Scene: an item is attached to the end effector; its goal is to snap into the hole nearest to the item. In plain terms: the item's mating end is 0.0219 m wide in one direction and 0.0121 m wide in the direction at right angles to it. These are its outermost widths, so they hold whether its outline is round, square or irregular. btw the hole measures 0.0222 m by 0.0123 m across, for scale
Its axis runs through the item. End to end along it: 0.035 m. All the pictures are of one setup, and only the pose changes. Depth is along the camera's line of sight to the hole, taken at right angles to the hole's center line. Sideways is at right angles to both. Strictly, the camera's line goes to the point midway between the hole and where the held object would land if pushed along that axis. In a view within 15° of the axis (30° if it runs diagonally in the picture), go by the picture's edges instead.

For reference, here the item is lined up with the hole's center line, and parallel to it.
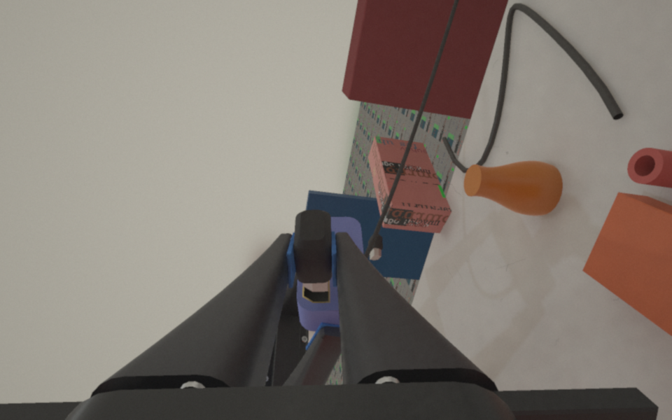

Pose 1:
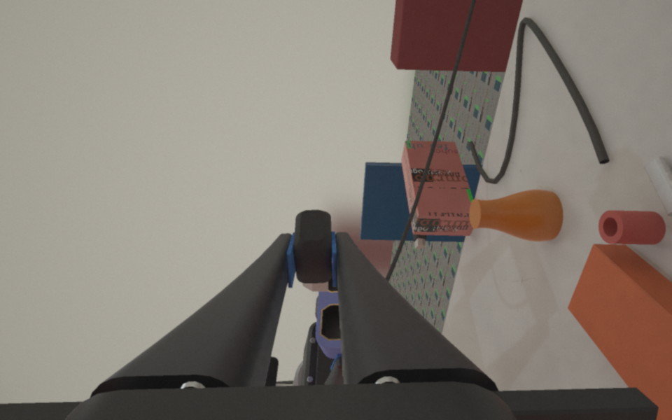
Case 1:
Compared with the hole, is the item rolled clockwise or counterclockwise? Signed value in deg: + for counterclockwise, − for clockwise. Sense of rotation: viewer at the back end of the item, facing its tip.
3.5

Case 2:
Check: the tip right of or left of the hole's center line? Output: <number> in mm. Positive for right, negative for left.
3.3

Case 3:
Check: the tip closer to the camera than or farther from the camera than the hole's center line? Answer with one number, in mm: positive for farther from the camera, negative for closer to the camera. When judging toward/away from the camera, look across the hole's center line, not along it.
-3.6

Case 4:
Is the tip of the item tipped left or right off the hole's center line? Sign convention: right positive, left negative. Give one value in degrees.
-11.6
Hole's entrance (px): (331, 321)

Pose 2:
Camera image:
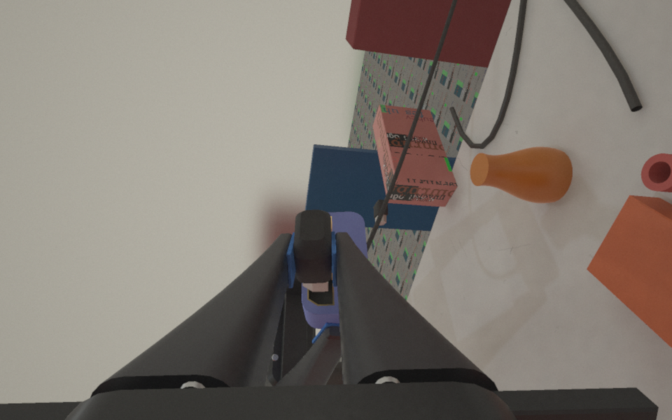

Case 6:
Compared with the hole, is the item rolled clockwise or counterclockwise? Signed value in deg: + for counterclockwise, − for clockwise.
0.0

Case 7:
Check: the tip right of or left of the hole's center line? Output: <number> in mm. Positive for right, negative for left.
-1.7

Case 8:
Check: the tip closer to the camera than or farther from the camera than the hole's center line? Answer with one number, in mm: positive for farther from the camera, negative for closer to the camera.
0.7

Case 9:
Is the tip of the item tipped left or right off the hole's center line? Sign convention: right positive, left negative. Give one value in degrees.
-2.5
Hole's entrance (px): (320, 284)
